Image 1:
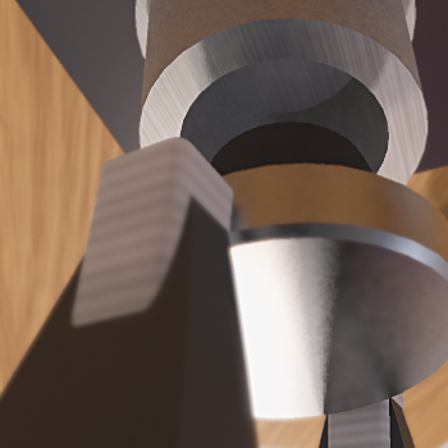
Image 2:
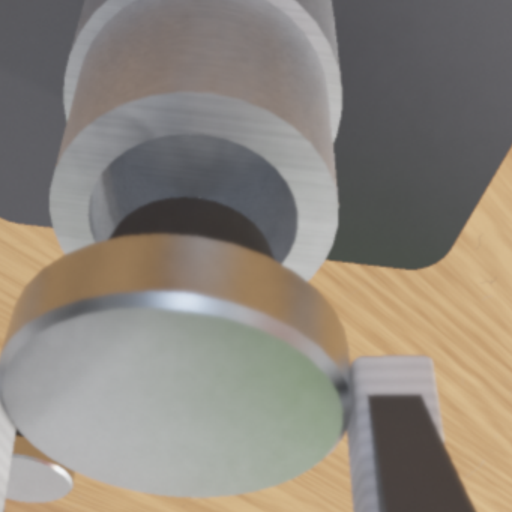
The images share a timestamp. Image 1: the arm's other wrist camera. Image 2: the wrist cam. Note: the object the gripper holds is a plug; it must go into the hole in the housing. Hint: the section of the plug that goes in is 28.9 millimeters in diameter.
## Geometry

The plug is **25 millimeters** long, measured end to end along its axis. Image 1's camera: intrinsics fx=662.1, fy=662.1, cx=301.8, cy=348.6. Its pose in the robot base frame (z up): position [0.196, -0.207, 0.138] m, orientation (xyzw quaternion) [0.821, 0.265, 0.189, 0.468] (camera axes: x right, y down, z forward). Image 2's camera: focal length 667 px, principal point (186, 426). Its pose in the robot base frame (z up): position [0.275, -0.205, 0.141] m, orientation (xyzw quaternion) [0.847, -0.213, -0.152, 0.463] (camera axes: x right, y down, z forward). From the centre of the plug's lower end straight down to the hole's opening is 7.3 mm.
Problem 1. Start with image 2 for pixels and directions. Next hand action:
It's lined up and straight, so push it straight in.

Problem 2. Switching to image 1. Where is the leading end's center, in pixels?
(287, 188)

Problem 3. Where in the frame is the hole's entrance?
(285, 149)

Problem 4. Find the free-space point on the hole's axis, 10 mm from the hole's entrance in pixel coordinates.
(288, 203)

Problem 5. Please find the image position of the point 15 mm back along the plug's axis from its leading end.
(293, 276)

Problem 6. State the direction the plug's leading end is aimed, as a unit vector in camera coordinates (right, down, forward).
[-0.06, -0.86, 0.51]

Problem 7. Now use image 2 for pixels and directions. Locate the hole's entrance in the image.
(192, 227)

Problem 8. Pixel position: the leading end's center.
(189, 265)

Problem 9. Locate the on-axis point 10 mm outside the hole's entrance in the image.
(188, 279)

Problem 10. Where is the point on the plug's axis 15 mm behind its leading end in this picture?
(179, 352)

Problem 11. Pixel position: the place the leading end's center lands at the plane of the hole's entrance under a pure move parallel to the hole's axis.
(192, 227)

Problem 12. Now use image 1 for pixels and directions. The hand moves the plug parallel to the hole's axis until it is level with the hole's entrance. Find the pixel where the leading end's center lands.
(285, 149)
